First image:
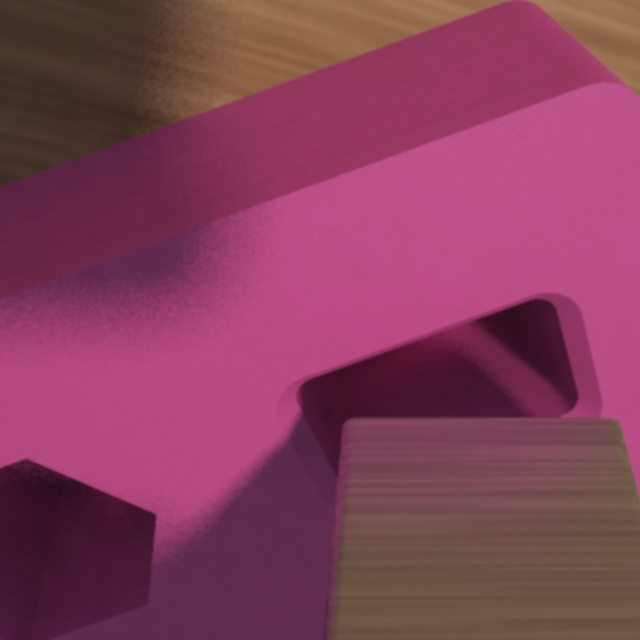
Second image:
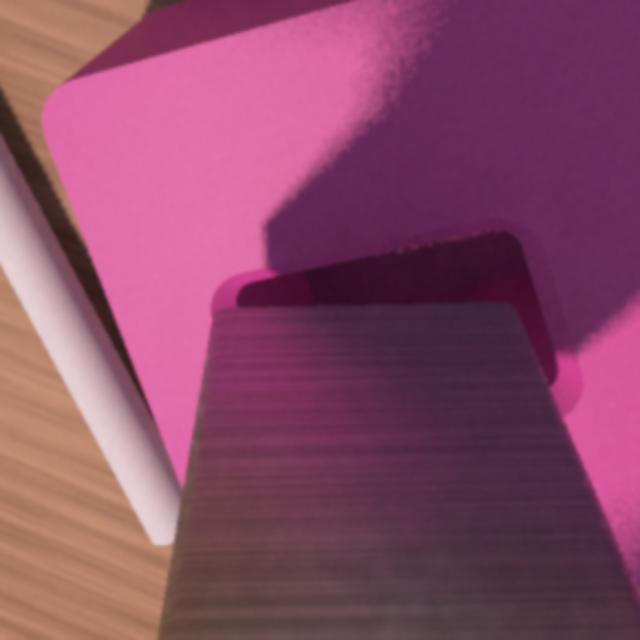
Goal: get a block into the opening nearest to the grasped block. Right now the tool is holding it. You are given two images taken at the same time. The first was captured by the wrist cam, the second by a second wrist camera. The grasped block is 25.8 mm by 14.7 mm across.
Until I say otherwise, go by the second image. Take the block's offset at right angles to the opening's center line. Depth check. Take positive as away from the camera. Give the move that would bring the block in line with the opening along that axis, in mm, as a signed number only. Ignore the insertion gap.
+0.8

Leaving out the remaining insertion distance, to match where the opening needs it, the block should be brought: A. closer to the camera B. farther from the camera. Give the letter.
B

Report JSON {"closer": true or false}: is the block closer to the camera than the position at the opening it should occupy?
{"closer": true}

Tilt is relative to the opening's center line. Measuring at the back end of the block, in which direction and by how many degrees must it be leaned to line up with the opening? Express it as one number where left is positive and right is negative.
+9.4°

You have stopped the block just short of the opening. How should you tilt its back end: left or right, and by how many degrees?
Left, 9.4°

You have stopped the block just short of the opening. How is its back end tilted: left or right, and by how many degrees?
Right, 9.4°

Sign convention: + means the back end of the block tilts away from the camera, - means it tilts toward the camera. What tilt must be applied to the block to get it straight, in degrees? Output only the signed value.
+5.7

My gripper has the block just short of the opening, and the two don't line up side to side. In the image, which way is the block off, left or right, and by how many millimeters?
Left, 1.9 mm

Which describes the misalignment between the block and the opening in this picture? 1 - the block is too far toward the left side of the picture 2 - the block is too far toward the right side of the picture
1

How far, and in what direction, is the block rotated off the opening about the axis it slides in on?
16.7 degrees clockwise

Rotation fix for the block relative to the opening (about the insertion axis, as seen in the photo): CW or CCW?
CCW

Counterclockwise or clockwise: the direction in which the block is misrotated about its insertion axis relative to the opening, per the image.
clockwise
